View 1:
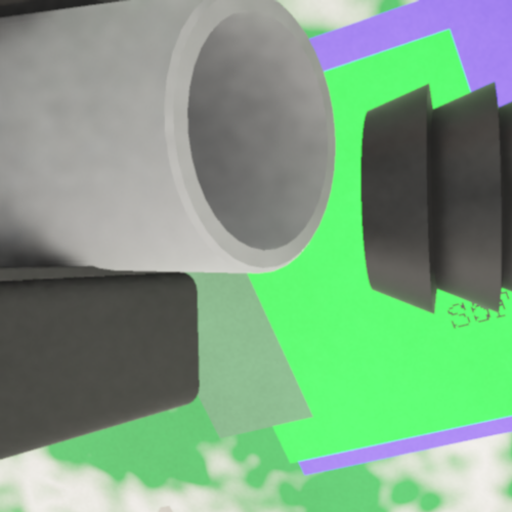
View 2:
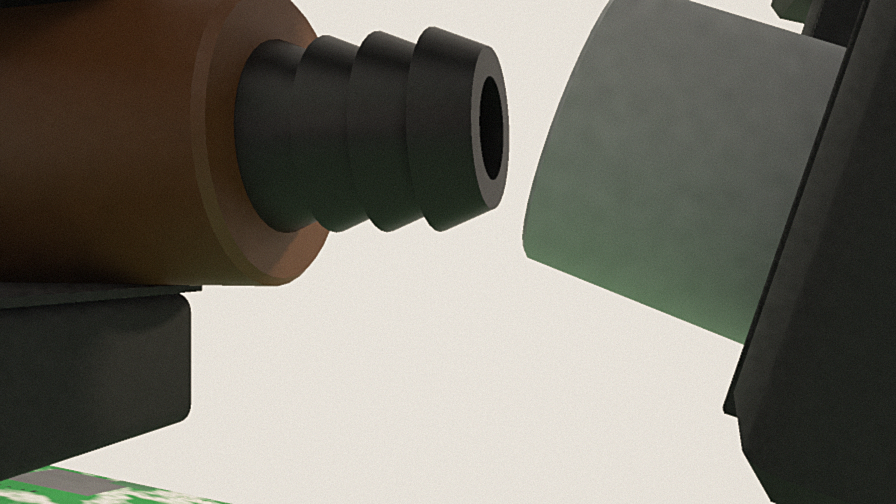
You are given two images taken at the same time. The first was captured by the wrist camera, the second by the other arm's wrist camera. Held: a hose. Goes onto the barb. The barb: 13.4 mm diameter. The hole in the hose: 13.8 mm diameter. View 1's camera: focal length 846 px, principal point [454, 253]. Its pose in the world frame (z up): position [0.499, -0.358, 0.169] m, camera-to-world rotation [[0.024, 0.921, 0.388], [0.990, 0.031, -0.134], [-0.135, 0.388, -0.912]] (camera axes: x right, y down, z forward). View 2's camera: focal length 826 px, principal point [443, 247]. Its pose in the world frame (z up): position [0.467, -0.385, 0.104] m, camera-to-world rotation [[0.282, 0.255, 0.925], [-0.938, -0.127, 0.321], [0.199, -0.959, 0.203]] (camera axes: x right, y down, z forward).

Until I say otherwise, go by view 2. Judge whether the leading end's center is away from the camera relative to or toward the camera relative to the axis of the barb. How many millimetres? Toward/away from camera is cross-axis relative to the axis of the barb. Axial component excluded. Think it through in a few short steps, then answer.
View 2: leading end at [577, 124], barb at [492, 128]
View 1: leading end at [266, 132], barb at [371, 200]
Let g be the gap along the axis, d the offset away from view 2's camera, and s the offset downward in view 2
s ≈ 0.0 mm
In view 2 it looks 4.9 mm out along the axis: 0.97 g + 0.23 d = 4.9
In view 1 it looks -4.1 mm across the axis (down is positive): 1.0 d + 0.07 s = -4.1
Solving: g = 6.0 mm, d = -4.1 mm
So: 4.1 mm toward
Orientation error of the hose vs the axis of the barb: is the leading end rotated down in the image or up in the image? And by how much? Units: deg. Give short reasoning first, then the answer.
Leading end at [577, 124]
10 mm back along its center line: [748, 185]
If it were straight, that would be at [762, 116]
The difference has a component of 67.8 px down in the image
At about 18.43 px/mm, that's 67.8 / 18.43 = 3.7 mm
Its rear end leans asin(3.7 / 10) = 22° that way, so its leading end points up in the image
So: 22 degrees up
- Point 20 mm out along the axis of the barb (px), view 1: [31, 208]
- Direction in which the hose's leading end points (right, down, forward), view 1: [0.92, 0.01, -0.38]
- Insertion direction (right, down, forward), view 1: [1.00, -0.02, -0.01]
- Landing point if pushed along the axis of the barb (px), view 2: [476, 129]
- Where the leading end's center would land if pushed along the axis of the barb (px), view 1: [370, 130]
